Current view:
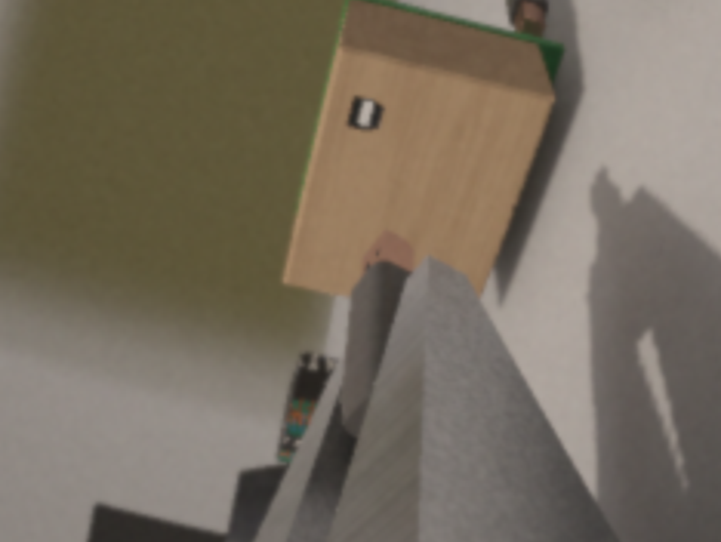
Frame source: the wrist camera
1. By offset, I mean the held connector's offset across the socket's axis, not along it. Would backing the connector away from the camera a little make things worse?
Yes
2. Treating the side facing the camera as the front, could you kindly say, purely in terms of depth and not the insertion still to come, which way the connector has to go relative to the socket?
Toward the front
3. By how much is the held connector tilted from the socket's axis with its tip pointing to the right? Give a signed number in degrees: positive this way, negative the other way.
0
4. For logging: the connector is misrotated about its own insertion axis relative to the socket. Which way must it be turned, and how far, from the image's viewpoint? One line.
counterclockwise 19 degrees
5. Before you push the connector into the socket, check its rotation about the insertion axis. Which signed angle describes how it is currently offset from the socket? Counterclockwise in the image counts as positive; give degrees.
-19°
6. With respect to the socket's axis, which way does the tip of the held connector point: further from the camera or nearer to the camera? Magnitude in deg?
0°
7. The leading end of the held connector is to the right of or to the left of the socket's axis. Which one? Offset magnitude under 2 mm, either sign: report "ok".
right
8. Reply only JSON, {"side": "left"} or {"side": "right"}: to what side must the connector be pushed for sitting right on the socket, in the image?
{"side": "left"}
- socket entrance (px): [366, 114]
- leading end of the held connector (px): [390, 251]
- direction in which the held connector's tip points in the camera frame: [-0.03, -0.40, 0.92]
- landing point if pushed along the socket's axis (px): [395, 122]
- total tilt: 0°
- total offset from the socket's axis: 7 mm
